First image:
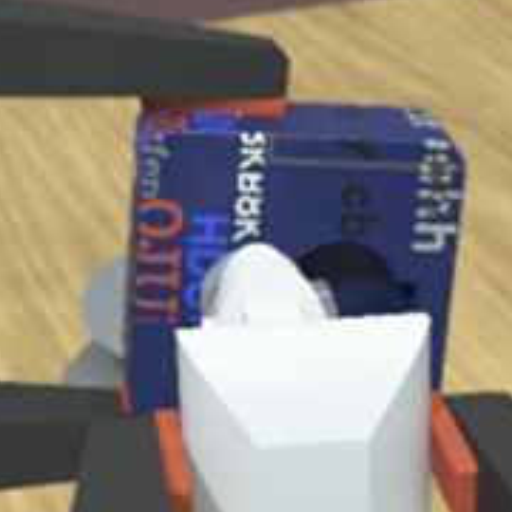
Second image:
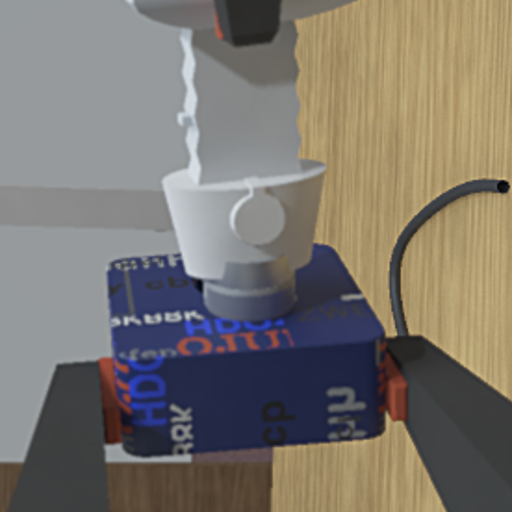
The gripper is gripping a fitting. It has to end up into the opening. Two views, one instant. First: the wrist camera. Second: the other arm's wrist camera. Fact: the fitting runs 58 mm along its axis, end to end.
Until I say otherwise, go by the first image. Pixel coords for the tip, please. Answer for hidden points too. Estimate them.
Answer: (253,297)
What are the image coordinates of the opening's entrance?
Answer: (340,300)
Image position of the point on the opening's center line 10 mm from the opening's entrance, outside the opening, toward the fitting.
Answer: (353,330)
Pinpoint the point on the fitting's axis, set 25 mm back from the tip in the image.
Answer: (276,377)
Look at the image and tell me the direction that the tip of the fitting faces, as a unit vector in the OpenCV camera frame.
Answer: [-0.04, -0.28, 0.96]
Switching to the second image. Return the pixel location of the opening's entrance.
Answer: (240,279)
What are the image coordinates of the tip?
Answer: (250,303)
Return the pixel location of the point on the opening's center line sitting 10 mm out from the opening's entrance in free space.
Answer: (238,222)
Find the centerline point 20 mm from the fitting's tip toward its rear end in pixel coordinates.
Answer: (244,181)
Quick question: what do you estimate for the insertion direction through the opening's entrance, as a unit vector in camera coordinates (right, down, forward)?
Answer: [0.07, 0.96, 0.28]
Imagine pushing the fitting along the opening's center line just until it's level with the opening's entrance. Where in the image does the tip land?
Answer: (250,306)
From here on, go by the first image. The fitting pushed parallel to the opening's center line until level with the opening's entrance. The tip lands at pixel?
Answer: (253,296)
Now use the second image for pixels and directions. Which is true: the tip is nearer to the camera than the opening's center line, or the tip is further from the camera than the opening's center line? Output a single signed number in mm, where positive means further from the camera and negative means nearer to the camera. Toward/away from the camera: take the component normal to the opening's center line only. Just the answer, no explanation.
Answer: -11
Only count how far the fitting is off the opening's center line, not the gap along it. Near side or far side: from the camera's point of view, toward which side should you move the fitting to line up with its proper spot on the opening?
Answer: Far side
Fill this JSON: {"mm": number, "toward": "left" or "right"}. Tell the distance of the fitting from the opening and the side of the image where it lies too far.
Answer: {"mm": 1, "toward": "right"}
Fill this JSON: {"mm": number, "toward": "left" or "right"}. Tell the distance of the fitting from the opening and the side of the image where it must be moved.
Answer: {"mm": 1, "toward": "left"}
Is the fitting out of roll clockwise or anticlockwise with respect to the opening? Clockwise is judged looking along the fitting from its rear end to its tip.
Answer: Anticlockwise
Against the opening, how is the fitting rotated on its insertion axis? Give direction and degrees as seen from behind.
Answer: Anticlockwise 6.5°
